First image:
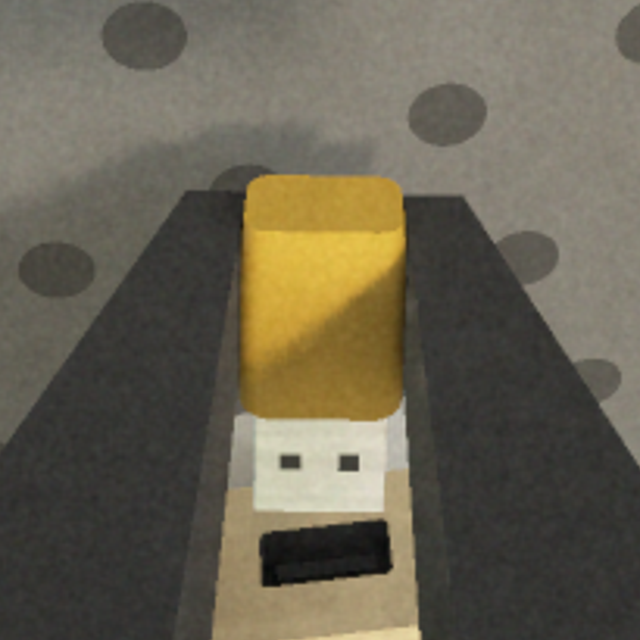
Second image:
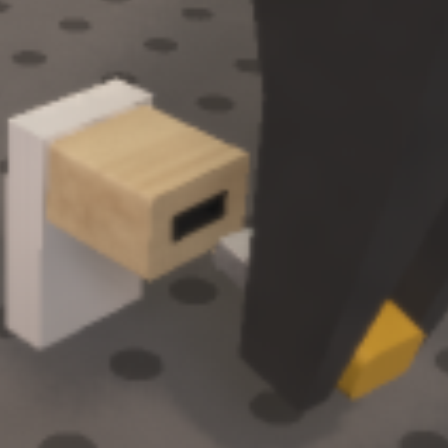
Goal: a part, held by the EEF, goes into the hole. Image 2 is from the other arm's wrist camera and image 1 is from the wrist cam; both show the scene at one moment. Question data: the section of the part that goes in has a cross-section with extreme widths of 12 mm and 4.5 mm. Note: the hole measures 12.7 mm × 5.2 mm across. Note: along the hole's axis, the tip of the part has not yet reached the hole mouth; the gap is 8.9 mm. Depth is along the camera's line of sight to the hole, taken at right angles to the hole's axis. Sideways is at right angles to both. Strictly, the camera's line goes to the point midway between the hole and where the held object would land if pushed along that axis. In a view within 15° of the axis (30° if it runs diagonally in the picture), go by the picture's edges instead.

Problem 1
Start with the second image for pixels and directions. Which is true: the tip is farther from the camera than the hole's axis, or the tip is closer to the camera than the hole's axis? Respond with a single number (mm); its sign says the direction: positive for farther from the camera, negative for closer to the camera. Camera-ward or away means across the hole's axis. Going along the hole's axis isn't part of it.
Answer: -0.1

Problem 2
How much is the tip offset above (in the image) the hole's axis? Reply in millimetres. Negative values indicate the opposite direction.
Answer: 0.0

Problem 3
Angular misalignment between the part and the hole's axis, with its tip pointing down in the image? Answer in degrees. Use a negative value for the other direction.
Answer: -12

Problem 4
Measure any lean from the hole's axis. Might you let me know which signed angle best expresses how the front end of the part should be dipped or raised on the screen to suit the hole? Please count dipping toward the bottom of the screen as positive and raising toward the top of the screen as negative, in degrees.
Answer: +12°

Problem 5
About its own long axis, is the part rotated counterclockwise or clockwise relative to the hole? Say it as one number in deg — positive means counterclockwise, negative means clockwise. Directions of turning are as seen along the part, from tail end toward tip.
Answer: -4
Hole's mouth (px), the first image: (325, 552)
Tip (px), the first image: (319, 493)
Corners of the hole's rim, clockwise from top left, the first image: (259, 532), (387, 518), (393, 572), (260, 588)
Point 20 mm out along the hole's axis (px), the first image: (308, 413)
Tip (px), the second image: (242, 239)
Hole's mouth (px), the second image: (199, 216)
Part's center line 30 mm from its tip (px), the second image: (384, 362)
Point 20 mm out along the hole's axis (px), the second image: (300, 269)
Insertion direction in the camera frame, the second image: [-0.72, -0.28, 0.63]
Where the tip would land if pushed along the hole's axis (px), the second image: (199, 216)
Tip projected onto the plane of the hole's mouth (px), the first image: (326, 552)
